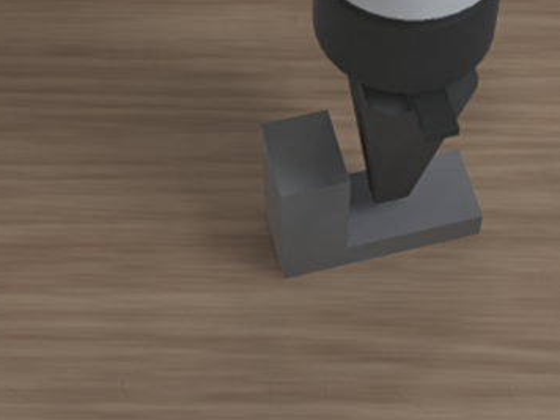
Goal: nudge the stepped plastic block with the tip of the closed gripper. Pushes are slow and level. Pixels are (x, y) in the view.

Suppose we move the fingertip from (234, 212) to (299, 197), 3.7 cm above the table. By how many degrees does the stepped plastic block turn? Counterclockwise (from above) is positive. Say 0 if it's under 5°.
0
